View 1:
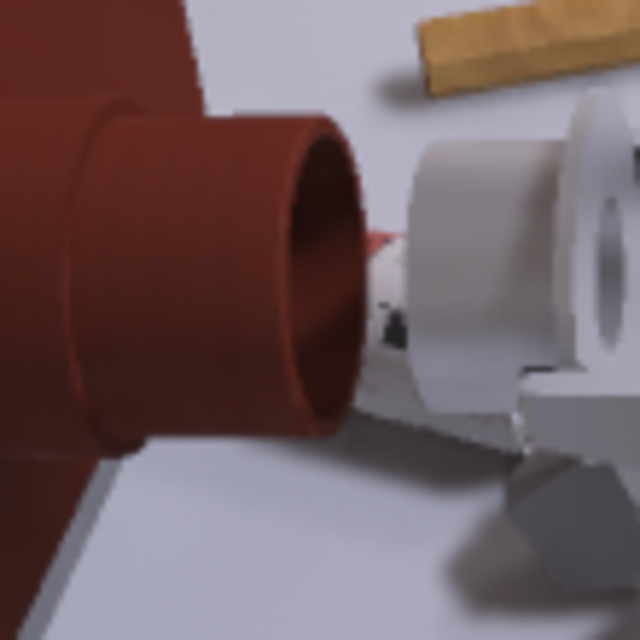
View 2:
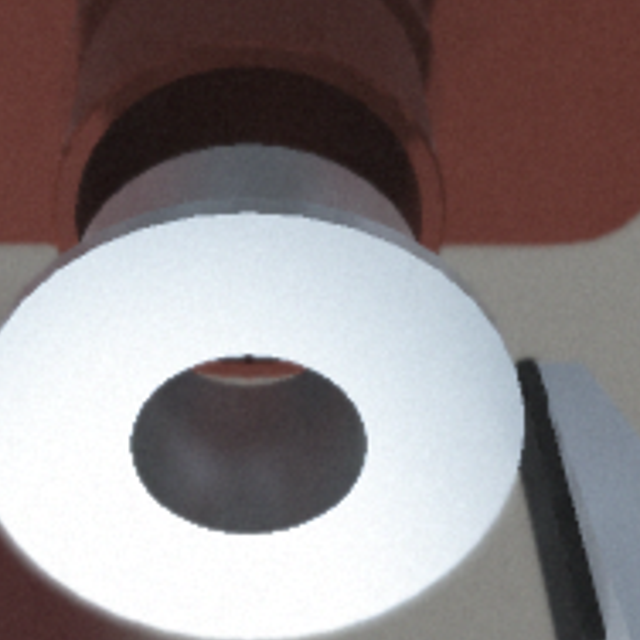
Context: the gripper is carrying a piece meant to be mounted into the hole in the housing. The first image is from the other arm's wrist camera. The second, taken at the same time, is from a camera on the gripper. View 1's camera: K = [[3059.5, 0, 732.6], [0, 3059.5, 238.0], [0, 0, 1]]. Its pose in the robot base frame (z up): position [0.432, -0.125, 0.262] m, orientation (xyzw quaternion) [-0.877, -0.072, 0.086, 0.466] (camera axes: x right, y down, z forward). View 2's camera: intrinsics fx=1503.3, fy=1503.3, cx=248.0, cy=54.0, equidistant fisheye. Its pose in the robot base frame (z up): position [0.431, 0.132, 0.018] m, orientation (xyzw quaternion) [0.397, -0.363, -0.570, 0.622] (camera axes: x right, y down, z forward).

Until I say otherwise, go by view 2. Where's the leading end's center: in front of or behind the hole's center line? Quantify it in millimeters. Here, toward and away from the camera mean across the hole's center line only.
Behind, 0.1 mm
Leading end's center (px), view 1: (437, 276)
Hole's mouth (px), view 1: (327, 277)
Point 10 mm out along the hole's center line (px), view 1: (420, 276)
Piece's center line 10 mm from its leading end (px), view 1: (531, 276)
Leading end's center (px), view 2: (248, 302)
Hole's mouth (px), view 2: (248, 223)
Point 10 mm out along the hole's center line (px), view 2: (248, 288)
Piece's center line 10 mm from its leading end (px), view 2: (248, 378)
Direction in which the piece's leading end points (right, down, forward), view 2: [0.00, -0.42, 0.91]
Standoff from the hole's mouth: 11.9 mm
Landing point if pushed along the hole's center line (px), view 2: (249, 224)
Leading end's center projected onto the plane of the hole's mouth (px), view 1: (327, 276)
